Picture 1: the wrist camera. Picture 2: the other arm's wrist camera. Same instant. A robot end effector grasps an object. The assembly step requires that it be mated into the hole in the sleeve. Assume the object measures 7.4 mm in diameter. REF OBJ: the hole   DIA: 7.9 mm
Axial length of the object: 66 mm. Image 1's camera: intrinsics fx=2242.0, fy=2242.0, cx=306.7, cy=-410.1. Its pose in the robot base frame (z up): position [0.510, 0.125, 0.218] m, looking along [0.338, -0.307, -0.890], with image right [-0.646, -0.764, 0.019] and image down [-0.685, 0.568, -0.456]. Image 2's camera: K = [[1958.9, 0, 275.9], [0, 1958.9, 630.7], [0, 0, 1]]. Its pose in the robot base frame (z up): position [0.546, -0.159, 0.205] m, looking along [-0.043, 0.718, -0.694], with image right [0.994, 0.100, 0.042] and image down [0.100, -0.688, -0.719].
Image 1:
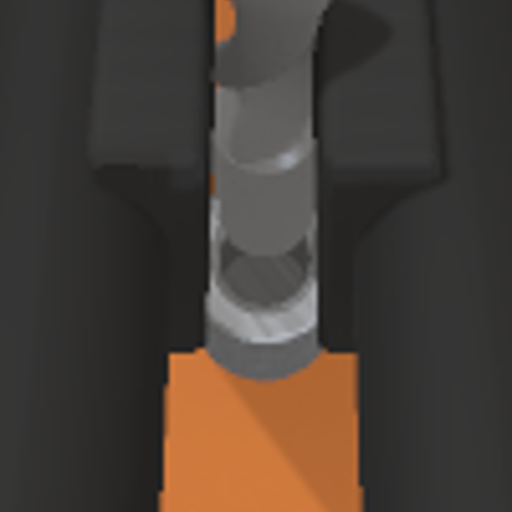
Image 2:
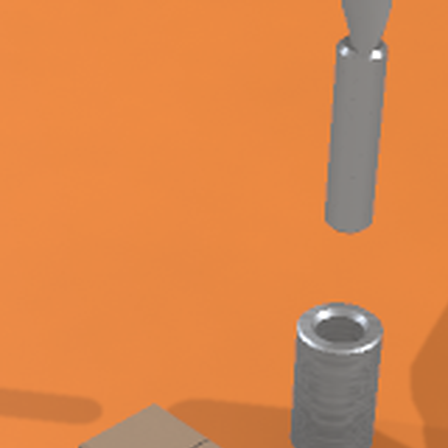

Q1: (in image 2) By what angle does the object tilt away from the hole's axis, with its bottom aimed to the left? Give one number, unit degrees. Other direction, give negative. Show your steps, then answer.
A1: Bottom at [348, 222]
30 mm back along its center line: [362, 41]
If it were straight, that would be at [362, 41]
The difference has a component of 0.5 px to the right
At about 7.0 px/mm, that's 0.5 / 7.0 = 0.1 mm
Its upper end leans asin(0.1 / 30) = 0° that way
=> 0
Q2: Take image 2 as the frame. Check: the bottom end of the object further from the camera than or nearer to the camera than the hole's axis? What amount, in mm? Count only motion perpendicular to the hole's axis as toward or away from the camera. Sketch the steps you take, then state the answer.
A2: Bottom at [348, 222], hole at [340, 326]
Gap along the axis ≈ 19.1 mm
Pushed straight in, it lands at [340, 325]
Its miss has a component of 0.1 px further from the camera
Scale that way ≈ 3.62 px/mm
Offset = 0.1 / 3.62 = 0.0 mm
=> 0.0 mm
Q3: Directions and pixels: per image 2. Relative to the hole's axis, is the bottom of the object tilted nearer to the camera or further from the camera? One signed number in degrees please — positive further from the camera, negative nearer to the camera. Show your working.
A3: Bottom at [348, 222]
30 mm back along its center line: [362, 41]
If it were straight, that would be at [362, 41]
The difference has a component of 0.3 px further from the camera
At about 3.33 px/mm, that's 0.3 / 3.33 = 0.1 mm
Its upper end leans asin(0.1 / 30) = 0° that way
=> 0
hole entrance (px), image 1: [265, 256]
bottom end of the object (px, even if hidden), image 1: [265, 209]
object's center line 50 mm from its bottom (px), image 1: [264, 26]
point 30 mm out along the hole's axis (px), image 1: [266, 177]
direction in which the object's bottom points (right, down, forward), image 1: [-0.01, 0.46, 0.89]
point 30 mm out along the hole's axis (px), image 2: [353, 160]
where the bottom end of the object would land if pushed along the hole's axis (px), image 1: [265, 257]
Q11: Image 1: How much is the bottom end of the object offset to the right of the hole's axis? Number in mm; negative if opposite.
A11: 0.0
